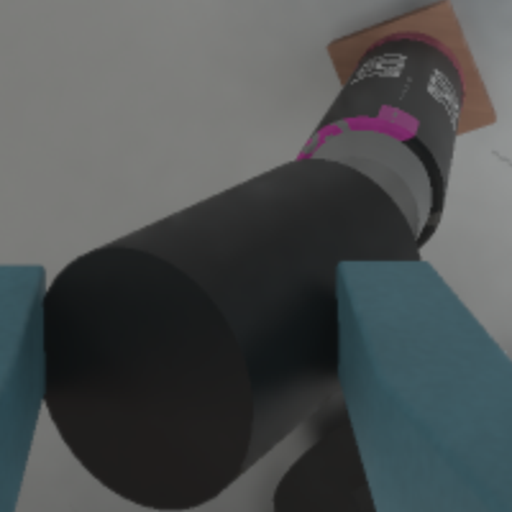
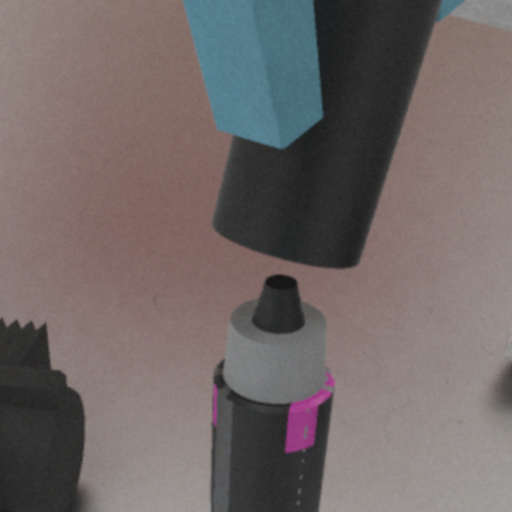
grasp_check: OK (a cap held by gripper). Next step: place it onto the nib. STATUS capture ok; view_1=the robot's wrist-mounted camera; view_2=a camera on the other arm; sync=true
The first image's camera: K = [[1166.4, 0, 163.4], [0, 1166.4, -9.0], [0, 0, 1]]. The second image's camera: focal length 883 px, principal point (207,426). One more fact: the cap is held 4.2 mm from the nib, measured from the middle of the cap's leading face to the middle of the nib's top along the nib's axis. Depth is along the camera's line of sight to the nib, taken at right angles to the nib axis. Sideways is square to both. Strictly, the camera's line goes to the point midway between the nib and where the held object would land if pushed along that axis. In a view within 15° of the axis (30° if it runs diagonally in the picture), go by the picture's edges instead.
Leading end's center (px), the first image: (325,259)
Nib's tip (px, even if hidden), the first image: (348,234)
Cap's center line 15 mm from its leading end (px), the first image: (243,311)
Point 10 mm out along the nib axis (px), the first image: (333,271)
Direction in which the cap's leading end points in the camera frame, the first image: [0.56, -0.09, 0.82]
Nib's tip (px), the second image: (281,282)
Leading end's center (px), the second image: (284,244)
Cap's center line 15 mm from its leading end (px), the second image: (319,118)
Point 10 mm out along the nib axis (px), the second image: (287,205)
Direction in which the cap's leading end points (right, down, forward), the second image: [-0.23, 0.89, 0.40]
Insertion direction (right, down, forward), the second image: [-0.02, 0.80, 0.60]
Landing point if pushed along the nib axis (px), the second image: (282,275)
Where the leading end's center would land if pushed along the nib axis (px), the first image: (332,243)
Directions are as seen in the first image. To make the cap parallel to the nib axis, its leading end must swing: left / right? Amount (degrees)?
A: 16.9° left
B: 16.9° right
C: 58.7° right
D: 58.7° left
A
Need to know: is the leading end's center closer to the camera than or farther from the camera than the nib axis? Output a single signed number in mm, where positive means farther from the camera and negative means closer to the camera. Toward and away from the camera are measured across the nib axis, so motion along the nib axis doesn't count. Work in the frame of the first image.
1.5
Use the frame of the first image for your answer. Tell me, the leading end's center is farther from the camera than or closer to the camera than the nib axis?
Farther
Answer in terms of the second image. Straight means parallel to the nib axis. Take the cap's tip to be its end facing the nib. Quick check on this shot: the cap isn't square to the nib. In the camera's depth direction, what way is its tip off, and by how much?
Toward the camera, 13.8°
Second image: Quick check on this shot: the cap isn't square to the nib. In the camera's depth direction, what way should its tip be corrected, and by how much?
Away from the camera, 13.8°
